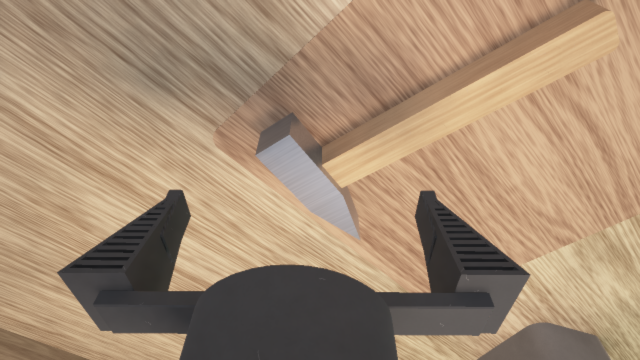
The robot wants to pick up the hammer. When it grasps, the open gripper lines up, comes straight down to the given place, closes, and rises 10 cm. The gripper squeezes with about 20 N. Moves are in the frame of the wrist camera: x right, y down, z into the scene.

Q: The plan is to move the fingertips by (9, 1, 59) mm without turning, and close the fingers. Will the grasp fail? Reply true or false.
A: true

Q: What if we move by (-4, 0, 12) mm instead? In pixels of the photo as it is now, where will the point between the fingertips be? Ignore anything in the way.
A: (294, 201)

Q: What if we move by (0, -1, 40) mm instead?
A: (305, 197)

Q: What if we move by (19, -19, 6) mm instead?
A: (342, 162)

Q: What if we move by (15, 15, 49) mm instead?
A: (332, 223)

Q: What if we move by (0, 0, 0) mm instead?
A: (301, 203)

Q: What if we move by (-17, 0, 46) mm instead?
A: (275, 198)

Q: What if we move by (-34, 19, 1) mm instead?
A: (227, 245)

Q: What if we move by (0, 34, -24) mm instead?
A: (298, 295)
